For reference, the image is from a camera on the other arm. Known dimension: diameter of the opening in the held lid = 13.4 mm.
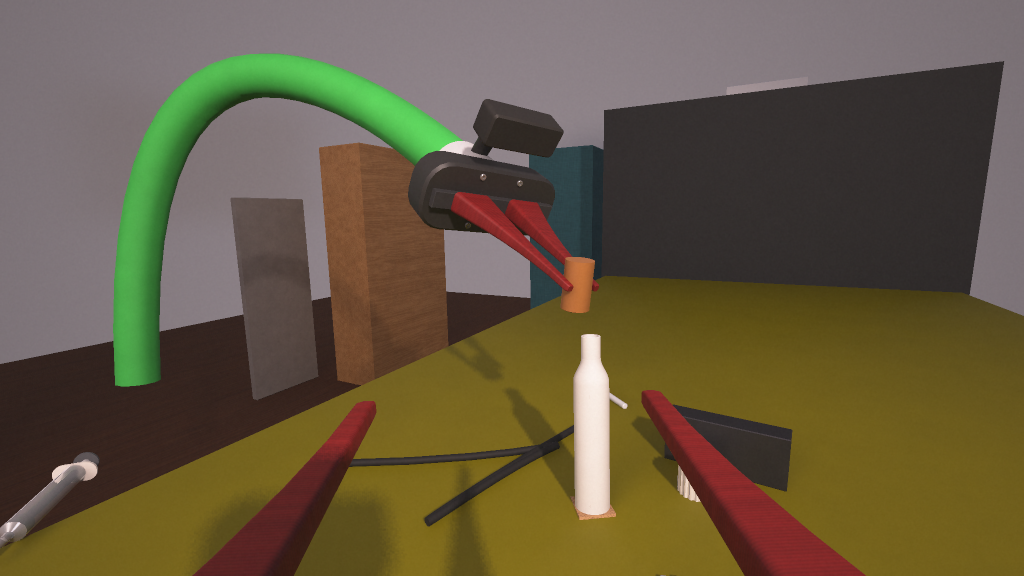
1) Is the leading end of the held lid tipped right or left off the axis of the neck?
left
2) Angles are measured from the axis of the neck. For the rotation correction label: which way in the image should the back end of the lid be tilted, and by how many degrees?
Left, 7°
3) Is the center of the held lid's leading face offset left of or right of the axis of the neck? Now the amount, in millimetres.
9.6 mm left
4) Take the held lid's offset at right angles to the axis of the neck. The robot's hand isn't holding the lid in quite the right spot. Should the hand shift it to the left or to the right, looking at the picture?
It should shift it to the right.
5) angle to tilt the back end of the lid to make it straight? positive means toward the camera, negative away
-9°
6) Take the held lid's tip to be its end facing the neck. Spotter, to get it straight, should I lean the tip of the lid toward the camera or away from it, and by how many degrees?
Toward the camera, 9°
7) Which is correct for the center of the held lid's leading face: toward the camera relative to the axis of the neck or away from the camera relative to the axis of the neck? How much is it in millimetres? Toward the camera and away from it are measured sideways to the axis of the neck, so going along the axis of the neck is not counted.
Hard to tell from this view: somewhere between 1.0 mm toward and 13.0 mm away. A closer look or another angle would help.
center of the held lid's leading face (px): (574, 308)
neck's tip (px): (590, 335)
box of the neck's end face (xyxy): [580, 334, 600, 337]
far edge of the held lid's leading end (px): (575, 304)
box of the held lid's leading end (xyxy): [560, 304, 589, 313]
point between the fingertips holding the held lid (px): (583, 288)
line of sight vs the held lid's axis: 73°
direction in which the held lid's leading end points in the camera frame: [-0.07, 0.96, 0.26]
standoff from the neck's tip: 16.2 mm
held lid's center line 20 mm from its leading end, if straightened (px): (574, 276)
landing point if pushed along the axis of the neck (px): (575, 334)
